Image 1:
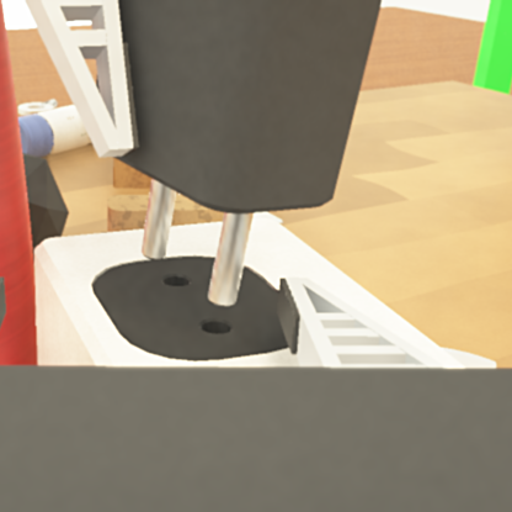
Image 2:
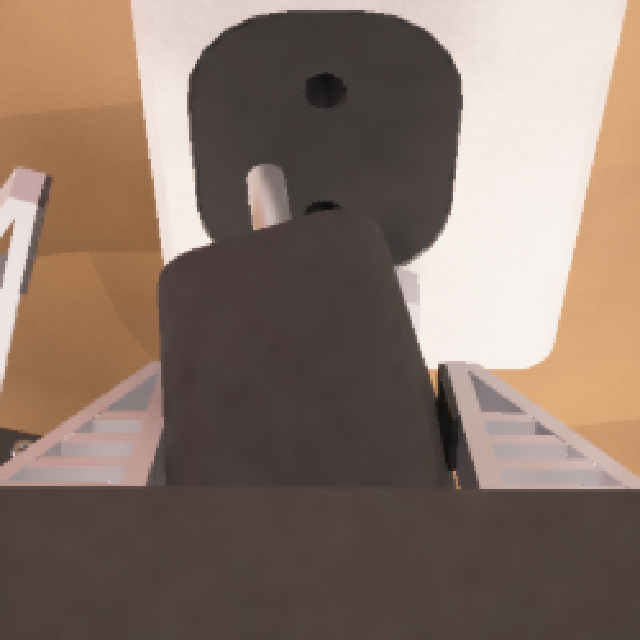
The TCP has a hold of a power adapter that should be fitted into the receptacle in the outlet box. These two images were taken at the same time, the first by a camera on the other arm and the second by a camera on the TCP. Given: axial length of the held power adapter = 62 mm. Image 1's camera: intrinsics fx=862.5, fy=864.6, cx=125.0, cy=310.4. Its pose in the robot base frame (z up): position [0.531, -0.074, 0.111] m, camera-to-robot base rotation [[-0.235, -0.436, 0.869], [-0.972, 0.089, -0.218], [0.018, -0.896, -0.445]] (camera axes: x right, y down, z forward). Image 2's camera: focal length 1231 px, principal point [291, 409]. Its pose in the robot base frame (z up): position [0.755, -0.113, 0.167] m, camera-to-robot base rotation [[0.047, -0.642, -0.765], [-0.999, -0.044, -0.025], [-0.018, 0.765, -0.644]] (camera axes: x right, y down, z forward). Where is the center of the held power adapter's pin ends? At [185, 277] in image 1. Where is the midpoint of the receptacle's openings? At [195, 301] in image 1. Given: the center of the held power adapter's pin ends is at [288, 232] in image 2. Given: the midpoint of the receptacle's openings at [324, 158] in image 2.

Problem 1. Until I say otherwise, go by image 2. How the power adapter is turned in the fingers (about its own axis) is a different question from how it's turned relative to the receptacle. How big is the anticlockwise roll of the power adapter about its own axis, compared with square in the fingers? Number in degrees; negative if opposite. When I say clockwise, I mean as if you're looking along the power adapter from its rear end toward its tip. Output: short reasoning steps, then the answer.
Across its tip, its midline runs from [272, 237] to [304, 227]
Square in the fingers, that would run from [271, 234] to [305, 231]
So it's rolled about 16° anticlockwise
Answer: 16
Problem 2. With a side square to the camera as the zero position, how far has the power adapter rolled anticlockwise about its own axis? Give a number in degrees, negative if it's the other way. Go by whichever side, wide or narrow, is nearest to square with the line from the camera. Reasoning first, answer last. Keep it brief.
Across its tip, its midline runs from [272, 237] to [304, 227]
Square to the camera, that would run from [271, 235] to [305, 230]
So it's rolled about 10° anticlockwise
Answer: 10
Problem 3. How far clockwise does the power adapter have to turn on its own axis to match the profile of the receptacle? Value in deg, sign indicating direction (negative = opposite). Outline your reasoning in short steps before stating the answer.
Across its tip, its midline runs from [272, 237] to [304, 227]
Matched to the receptacle, that would run from [271, 234] to [305, 231]
So it's rolled about 16° anticlockwise
Answer: 16
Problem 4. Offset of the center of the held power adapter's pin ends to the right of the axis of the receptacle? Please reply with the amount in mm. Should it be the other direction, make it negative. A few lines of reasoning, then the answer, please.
Tip at [288, 232], receptacle at [324, 158]
Gap along the axis ≈ 7.5 mm
Pushed straight in, it lands at [289, 193]
Its miss has a component of 33.8 px to the left
Scale that way ≈ 8.02 px/mm
Offset = 33.8 / 8.02 = 4.2 mm
Answer: -4.2
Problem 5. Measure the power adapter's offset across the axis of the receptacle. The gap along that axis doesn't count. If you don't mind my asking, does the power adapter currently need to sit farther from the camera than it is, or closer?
closer
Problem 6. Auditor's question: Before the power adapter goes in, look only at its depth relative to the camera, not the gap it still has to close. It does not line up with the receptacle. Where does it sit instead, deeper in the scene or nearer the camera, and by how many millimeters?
Deeper in the scene, 5.6 mm
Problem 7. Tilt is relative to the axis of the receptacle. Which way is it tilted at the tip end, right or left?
left
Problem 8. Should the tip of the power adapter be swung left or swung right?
It should be swung right.
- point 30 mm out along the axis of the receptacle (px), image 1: [205, 131]
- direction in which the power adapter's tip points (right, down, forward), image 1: [-0.14, 0.90, 0.42]
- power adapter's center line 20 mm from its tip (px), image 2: [306, 353]
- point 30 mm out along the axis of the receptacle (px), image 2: [323, 335]
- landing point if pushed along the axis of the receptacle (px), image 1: [183, 318]
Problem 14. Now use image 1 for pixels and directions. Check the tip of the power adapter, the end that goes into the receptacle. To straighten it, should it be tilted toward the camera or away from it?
Away from it
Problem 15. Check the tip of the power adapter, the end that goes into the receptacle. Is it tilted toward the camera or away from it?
Toward the camera
